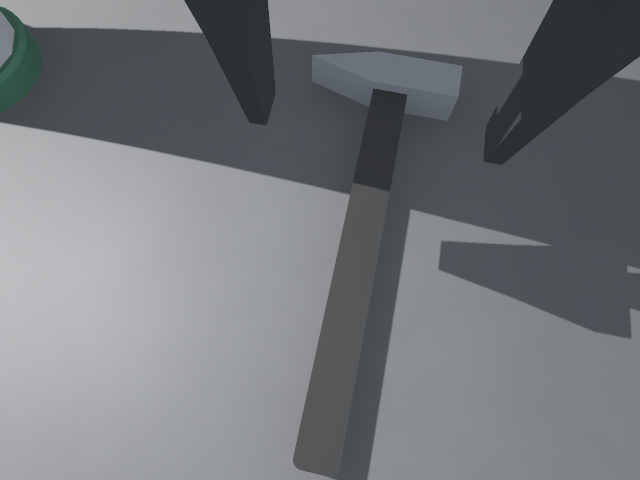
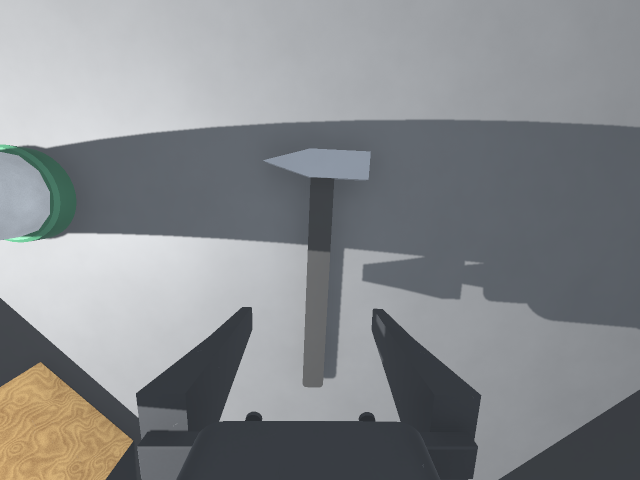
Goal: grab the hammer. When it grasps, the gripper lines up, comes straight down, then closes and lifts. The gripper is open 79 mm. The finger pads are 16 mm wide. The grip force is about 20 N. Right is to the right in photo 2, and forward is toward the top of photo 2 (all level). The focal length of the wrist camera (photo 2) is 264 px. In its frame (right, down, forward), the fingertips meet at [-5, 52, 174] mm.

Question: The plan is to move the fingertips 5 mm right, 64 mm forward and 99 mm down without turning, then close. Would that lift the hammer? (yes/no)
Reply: yes
